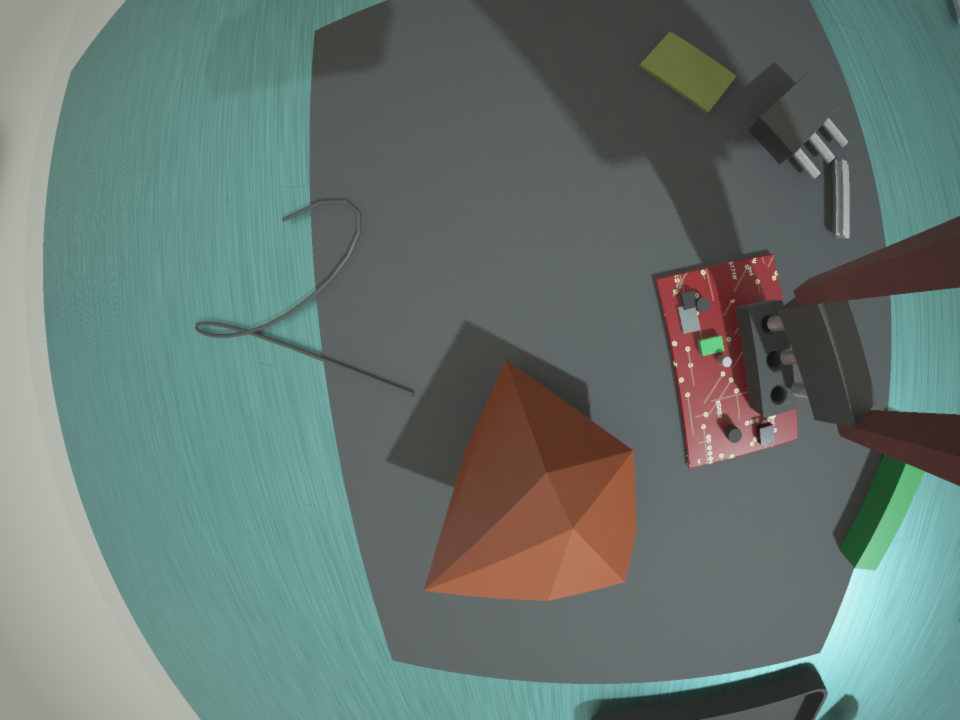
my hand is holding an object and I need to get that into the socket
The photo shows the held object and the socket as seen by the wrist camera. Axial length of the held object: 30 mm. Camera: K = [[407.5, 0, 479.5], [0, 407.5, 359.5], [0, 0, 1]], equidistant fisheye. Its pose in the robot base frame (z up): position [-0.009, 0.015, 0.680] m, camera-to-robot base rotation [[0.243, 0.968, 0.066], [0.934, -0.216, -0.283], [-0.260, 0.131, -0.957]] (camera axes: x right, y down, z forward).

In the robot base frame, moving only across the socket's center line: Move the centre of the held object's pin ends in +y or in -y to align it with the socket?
-y
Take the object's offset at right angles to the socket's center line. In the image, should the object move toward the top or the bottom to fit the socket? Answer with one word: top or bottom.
bottom
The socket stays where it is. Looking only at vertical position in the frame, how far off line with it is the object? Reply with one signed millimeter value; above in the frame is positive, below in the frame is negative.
+1.9 mm
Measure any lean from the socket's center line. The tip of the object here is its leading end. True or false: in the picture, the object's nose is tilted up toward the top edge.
False
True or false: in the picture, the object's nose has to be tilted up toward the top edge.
True
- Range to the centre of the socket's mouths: 14.7 cm
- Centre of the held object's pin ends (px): (785, 357)
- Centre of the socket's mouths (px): (774, 359)
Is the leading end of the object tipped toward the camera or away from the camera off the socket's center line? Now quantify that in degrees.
Toward, 13 degrees
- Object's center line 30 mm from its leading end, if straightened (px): (831, 371)
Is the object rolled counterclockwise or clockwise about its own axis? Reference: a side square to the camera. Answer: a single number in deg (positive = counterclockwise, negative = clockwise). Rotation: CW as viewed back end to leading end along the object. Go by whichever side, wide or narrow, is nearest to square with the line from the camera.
28
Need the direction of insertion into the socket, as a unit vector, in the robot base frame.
[0.00, 0.00, -1.00]
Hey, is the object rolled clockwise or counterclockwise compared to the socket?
Counterclockwise
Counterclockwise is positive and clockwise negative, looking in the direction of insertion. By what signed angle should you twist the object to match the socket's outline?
-15°
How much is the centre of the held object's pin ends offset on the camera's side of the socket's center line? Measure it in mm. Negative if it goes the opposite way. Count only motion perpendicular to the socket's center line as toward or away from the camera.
-2.5
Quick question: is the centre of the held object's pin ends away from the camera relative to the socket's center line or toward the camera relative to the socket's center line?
Away
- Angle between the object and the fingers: 0 degrees
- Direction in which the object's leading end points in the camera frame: [0.00, 0.00, 1.00]
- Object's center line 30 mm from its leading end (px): (851, 356)
